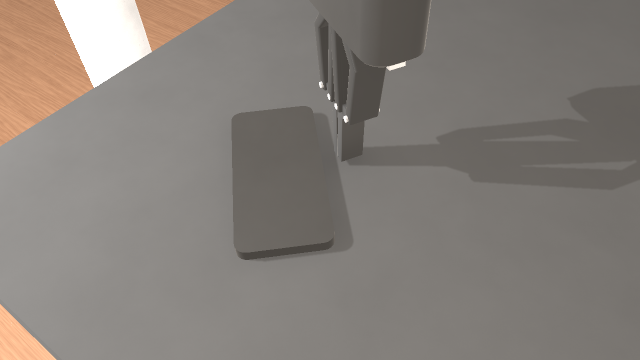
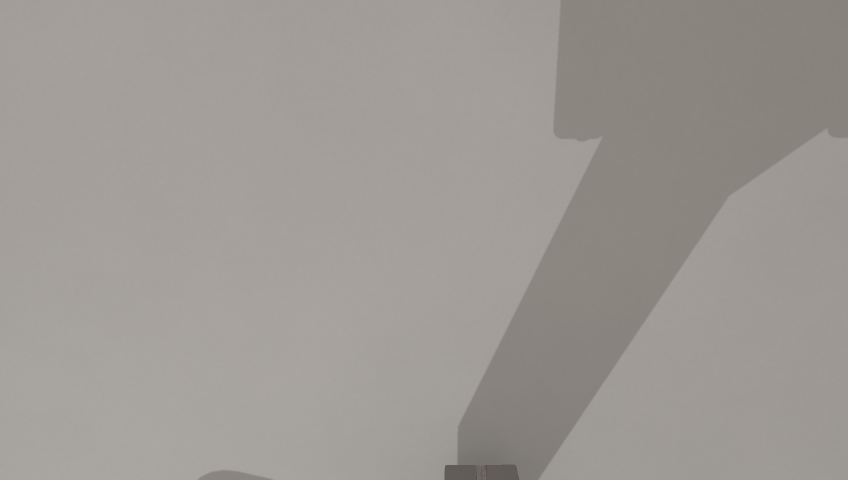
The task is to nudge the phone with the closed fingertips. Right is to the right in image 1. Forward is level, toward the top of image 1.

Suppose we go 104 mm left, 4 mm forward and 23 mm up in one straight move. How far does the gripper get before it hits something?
About 12 mm
